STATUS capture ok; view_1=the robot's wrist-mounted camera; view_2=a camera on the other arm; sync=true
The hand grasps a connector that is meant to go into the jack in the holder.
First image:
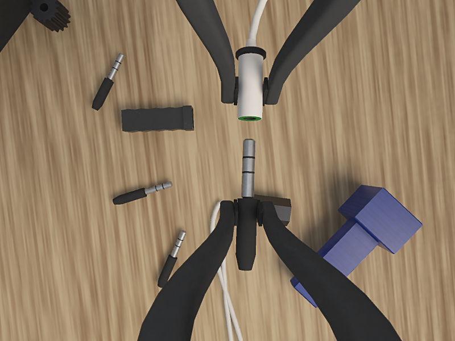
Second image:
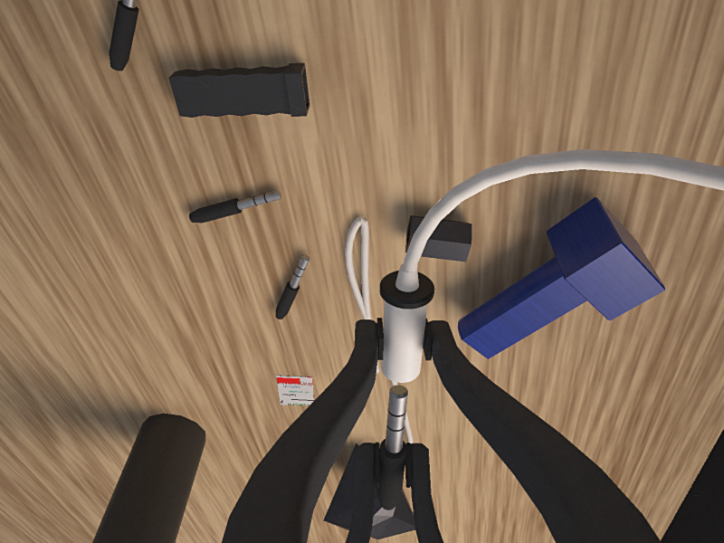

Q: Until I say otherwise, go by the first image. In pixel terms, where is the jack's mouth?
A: (249, 118)
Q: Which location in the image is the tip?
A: (249, 139)
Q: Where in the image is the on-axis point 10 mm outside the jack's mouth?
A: (249, 138)
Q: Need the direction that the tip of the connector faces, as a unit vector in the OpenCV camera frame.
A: [0.04, -1.00, 0.08]
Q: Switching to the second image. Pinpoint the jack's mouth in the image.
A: (400, 367)
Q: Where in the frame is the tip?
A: (399, 389)
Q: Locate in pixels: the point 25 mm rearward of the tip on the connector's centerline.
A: (394, 438)
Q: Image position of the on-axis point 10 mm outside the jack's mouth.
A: (399, 388)
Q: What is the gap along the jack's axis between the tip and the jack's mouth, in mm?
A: 11 mm
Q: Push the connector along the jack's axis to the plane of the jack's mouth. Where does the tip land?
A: (400, 367)
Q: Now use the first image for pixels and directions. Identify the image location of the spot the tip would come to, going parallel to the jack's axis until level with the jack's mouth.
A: (249, 118)
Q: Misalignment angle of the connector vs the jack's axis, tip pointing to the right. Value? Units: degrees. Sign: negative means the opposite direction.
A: 1
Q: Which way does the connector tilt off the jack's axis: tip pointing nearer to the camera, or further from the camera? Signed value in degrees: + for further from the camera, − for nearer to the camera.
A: 3
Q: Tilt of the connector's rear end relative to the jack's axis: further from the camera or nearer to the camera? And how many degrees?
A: Nearer, 3°
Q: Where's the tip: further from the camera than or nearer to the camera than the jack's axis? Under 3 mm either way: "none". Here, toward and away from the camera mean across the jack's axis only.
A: none
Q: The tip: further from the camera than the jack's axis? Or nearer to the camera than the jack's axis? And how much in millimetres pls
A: 0 mm
